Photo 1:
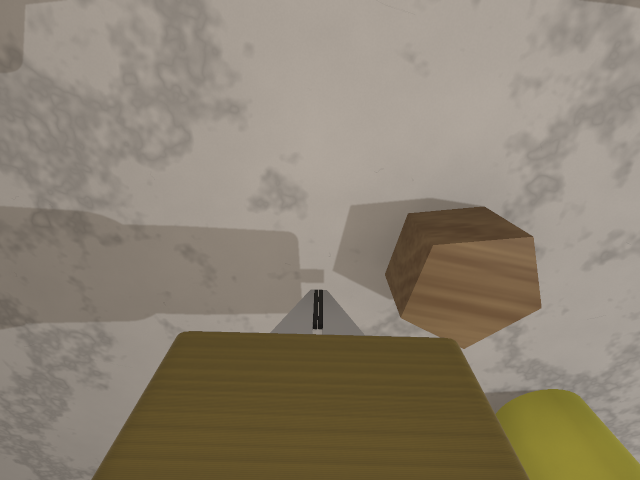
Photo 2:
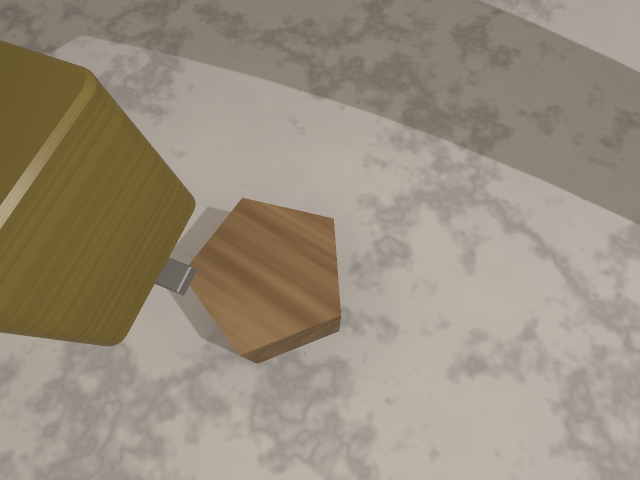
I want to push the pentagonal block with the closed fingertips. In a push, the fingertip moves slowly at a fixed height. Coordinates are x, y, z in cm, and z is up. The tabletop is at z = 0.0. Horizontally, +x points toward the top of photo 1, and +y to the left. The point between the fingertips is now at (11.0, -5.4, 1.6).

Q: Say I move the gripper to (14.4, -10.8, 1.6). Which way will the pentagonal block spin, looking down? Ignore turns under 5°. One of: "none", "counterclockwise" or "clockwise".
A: clockwise

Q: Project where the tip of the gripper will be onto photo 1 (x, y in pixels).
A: (424, 237)

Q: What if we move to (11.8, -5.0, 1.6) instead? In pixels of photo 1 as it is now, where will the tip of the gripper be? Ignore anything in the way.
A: (310, 281)

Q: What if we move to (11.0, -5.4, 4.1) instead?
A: (317, 323)
